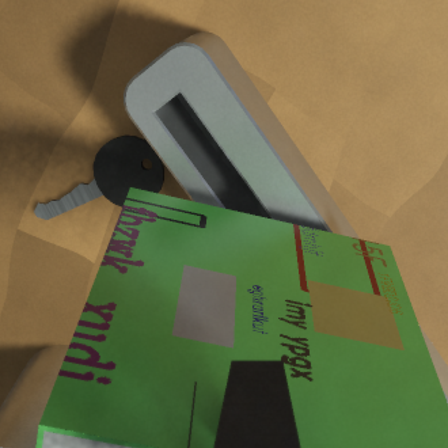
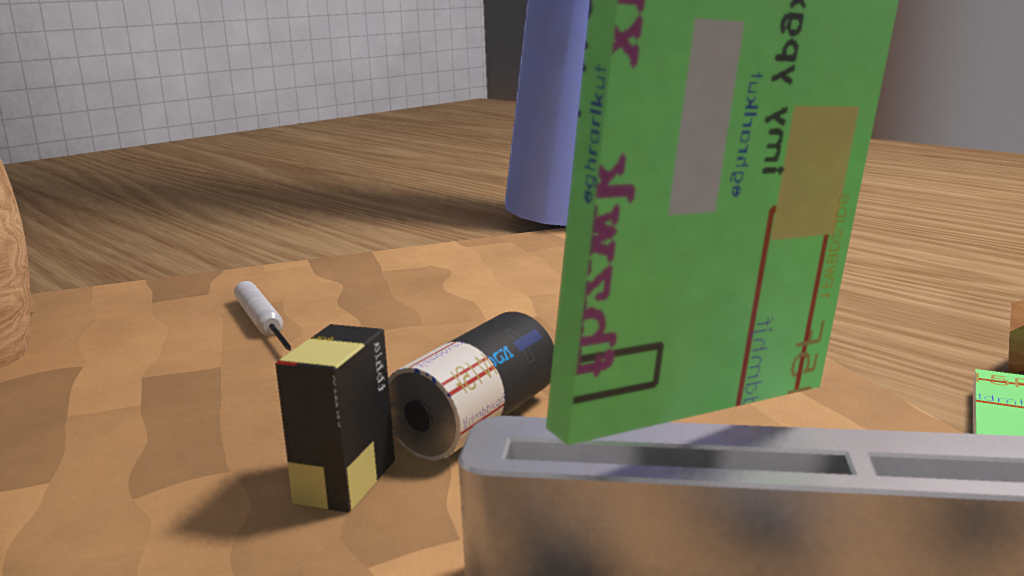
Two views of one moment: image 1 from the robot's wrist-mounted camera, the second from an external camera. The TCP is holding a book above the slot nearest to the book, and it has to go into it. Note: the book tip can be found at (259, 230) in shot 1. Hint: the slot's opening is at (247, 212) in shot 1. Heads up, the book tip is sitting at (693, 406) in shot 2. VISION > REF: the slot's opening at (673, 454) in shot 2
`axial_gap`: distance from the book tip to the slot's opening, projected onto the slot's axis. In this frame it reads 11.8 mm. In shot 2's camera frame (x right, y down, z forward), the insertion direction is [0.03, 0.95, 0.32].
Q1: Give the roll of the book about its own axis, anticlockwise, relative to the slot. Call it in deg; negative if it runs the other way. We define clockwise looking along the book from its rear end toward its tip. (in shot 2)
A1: +40

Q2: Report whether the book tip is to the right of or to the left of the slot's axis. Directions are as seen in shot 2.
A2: right

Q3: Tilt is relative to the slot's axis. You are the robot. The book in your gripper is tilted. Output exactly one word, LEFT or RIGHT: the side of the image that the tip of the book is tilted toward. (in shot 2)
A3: LEFT

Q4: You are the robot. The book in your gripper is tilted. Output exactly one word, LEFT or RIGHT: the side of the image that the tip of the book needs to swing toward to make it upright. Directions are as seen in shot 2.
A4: RIGHT

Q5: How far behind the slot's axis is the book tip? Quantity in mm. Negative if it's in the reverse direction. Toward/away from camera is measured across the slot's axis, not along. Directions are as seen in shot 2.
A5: +3

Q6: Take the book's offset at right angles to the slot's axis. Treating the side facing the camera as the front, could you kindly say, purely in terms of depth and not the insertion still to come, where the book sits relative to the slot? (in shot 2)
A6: Behind it

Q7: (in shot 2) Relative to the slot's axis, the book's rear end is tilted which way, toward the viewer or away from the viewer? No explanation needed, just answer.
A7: away

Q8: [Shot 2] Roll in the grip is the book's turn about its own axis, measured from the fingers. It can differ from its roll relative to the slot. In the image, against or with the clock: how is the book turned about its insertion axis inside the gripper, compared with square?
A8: with the clock

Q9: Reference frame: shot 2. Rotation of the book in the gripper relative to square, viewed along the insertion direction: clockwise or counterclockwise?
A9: Clockwise

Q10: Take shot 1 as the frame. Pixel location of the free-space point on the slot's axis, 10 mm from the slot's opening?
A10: (244, 221)

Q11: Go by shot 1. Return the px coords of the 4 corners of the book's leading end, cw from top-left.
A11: (130, 187), (390, 245), (381, 271), (125, 214)

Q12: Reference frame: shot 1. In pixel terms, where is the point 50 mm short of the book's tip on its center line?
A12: (260, 300)

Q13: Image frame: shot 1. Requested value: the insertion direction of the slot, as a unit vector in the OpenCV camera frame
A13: [0.08, -0.44, 0.89]

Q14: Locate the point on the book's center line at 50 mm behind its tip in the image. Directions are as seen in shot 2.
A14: (726, 197)

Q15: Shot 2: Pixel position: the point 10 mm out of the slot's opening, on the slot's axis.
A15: (674, 416)

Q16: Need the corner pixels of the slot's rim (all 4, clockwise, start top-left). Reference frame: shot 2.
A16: (510, 438), (845, 452), (853, 473), (504, 457)

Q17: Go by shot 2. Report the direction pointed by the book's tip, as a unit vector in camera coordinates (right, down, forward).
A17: [-0.08, 0.95, 0.31]

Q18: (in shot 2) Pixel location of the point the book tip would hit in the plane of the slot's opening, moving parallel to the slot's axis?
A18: (692, 450)

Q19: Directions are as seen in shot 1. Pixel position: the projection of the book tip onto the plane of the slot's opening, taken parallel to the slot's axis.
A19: (262, 220)
